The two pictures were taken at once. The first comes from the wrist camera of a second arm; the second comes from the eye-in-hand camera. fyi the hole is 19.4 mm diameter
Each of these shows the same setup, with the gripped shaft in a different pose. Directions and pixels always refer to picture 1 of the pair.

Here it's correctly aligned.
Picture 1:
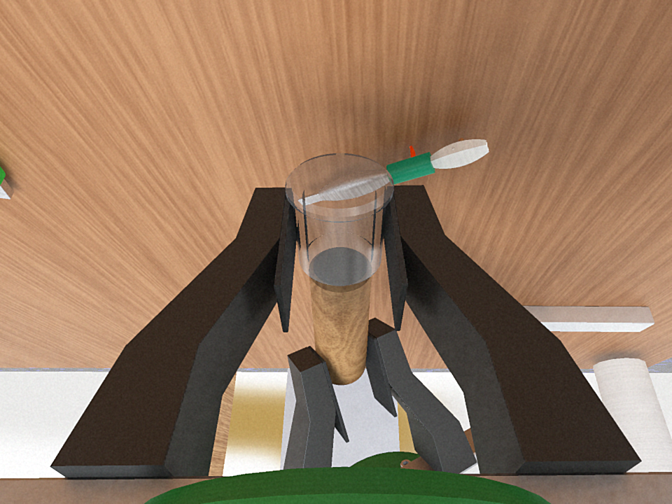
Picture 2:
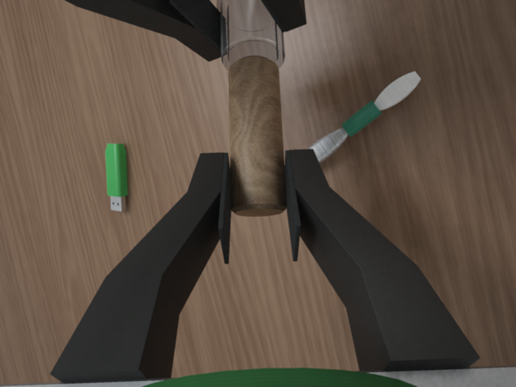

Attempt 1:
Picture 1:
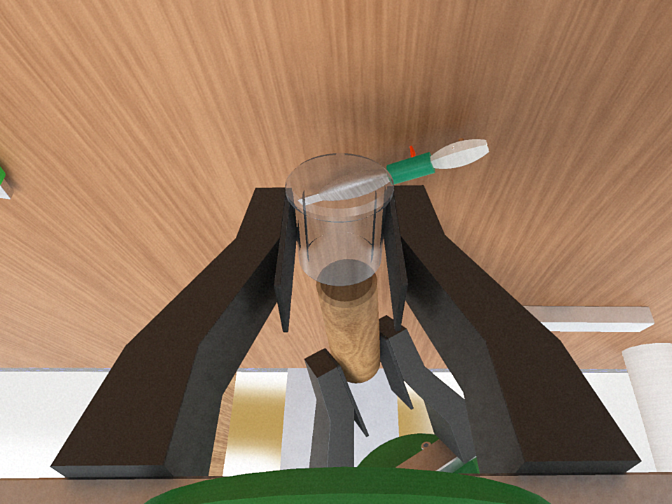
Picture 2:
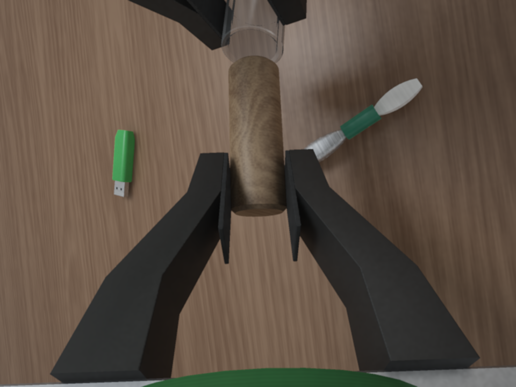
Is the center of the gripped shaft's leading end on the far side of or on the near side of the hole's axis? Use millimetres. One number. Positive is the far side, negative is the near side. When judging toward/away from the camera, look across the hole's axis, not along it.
-0.6
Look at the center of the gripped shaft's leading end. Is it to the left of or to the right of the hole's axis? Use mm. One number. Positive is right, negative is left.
1.8
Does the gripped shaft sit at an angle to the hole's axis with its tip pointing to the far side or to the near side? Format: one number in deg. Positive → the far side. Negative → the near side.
-5
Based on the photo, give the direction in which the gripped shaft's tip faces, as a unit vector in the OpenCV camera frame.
[-0.10, -0.66, -0.74]

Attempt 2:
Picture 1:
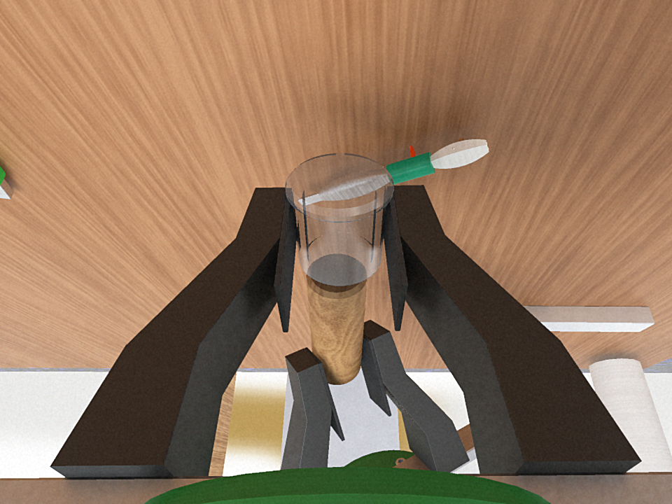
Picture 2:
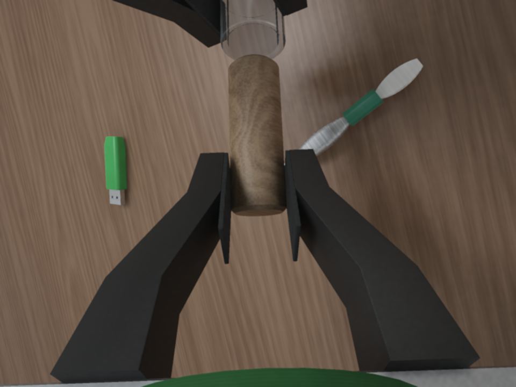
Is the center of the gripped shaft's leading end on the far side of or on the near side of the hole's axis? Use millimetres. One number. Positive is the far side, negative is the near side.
1.6
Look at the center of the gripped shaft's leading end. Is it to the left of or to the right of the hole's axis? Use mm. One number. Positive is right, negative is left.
-1.1
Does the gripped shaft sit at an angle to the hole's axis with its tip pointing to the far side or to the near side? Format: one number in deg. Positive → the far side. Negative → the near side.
-1
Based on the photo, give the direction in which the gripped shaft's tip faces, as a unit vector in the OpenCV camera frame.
[0.00, -0.71, -0.70]

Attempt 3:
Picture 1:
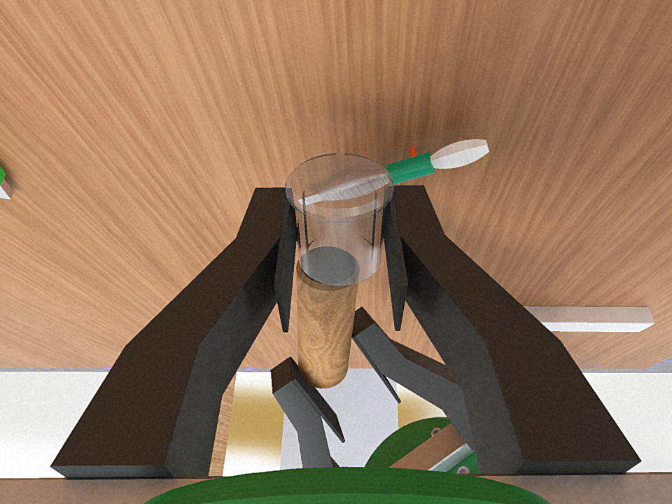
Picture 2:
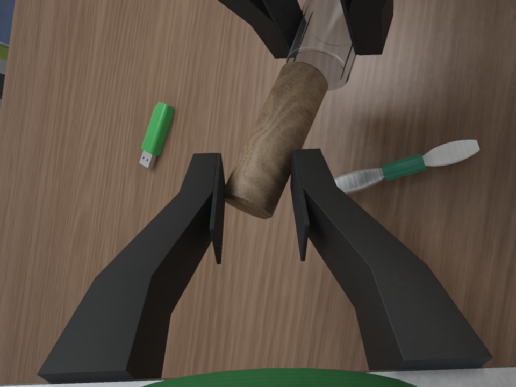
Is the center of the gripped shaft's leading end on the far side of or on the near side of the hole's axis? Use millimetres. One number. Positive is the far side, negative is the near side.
-0.4
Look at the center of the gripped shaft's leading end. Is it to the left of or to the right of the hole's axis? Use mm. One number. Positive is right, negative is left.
-3.6
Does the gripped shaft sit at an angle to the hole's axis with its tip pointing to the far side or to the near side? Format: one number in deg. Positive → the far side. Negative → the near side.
2
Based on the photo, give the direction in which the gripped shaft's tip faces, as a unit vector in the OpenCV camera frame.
[0.05, -0.74, -0.67]

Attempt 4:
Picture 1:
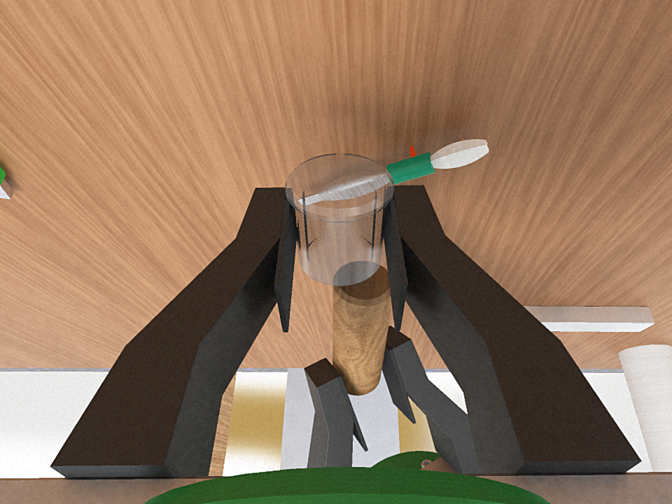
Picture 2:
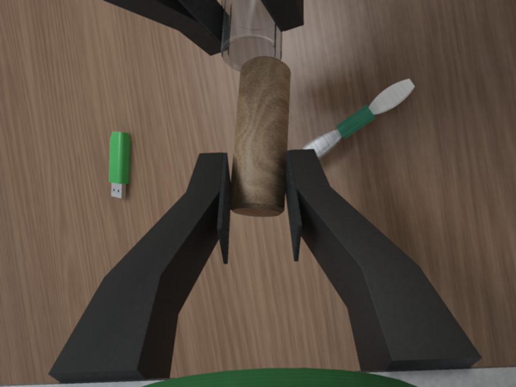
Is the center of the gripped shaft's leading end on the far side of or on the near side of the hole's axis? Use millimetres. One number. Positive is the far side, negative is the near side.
-0.7
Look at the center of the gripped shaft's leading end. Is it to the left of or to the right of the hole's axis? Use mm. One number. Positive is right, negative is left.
7.3
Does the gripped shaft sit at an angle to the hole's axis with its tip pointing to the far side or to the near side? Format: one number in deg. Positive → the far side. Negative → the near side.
1
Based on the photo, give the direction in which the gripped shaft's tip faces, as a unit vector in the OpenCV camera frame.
[0.01, -0.73, -0.68]

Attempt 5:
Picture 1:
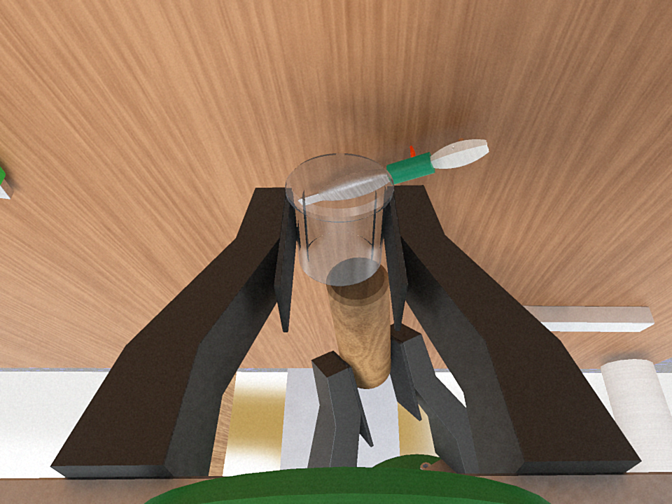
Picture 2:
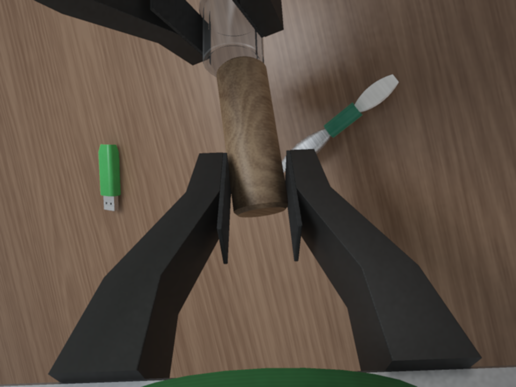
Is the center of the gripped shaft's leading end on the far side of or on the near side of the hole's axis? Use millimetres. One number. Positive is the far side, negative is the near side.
-2.8
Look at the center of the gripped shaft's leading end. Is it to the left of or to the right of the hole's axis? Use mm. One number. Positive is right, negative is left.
5.1
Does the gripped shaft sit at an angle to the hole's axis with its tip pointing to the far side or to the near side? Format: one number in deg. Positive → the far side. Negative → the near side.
-3
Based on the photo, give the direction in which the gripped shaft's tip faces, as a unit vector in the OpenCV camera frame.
[-0.10, -0.69, -0.72]
